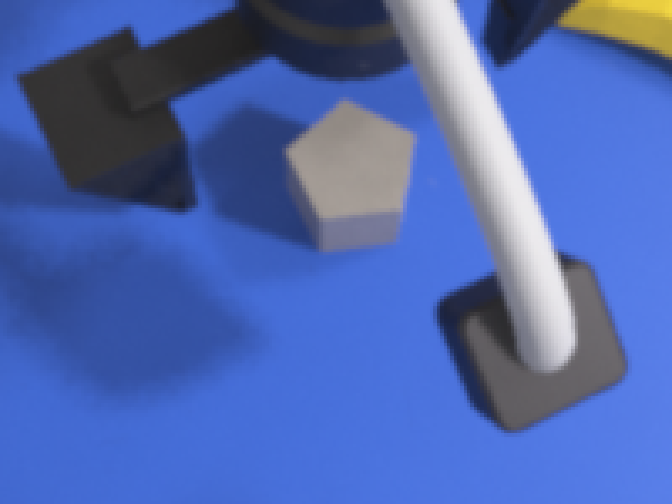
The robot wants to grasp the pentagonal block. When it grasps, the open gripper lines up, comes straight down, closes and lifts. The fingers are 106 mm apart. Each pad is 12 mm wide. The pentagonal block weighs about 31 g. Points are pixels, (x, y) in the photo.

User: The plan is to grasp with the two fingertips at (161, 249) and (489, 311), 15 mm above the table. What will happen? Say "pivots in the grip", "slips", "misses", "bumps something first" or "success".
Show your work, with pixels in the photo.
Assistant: Way in: clear.
Between the pads: nothing. They close 8 mm to the side of it.
Answer: misses
